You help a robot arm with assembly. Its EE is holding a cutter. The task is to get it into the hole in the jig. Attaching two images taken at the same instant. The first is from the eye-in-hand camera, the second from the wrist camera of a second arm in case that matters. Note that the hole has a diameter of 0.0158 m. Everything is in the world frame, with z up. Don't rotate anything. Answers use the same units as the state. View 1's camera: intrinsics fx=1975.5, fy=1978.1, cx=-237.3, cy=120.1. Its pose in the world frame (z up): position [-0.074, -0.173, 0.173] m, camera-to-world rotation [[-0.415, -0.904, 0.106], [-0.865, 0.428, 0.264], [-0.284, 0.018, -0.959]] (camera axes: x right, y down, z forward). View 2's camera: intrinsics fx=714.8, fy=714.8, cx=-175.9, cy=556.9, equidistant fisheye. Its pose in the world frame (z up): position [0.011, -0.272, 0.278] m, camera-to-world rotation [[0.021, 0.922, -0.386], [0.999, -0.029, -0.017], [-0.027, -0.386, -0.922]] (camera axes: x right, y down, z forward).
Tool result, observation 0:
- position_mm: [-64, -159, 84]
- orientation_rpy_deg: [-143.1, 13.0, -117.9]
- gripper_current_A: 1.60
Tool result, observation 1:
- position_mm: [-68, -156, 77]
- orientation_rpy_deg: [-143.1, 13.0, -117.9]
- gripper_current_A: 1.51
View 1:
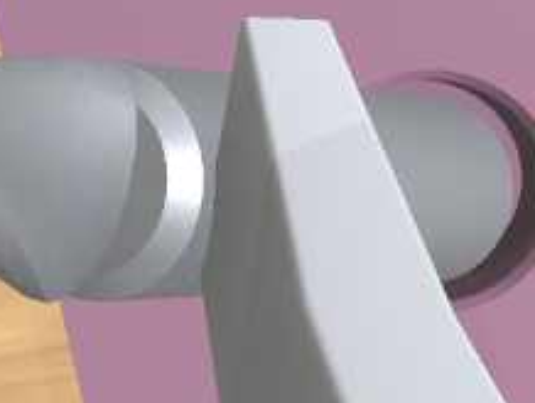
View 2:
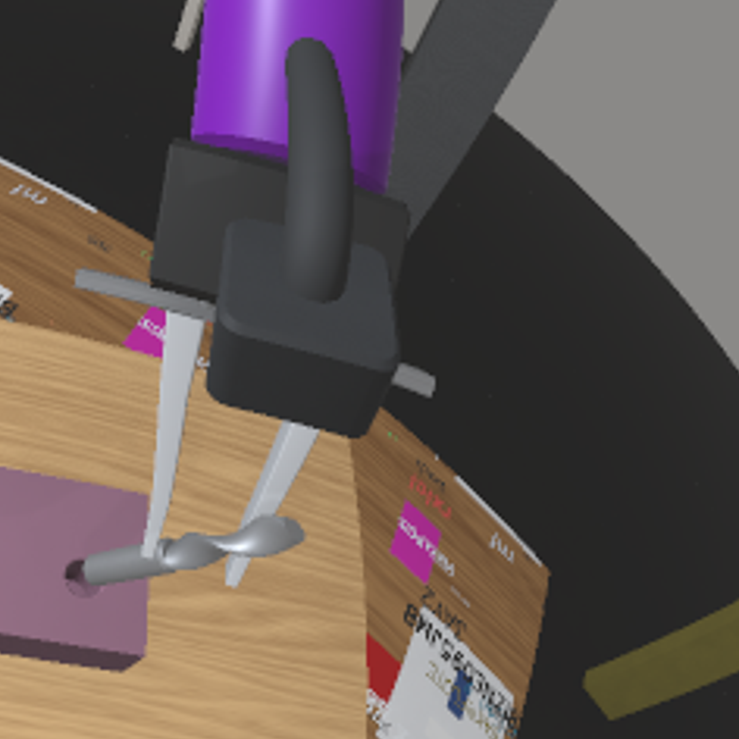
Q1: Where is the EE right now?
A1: [-68, -156, 77]
